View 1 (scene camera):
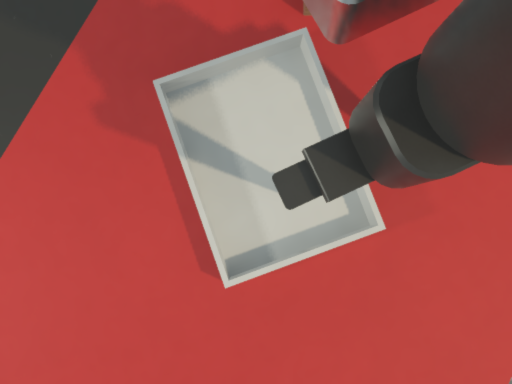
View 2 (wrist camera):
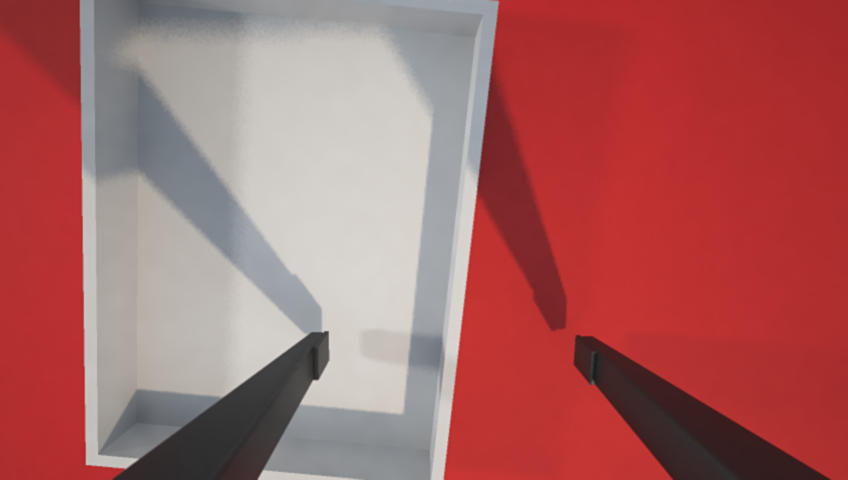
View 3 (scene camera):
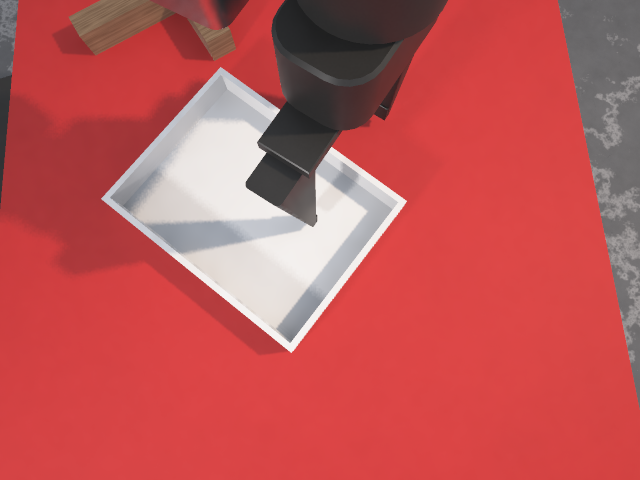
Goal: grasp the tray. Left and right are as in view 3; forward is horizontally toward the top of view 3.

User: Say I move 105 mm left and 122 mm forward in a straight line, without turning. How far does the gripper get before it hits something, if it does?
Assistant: About 106 mm
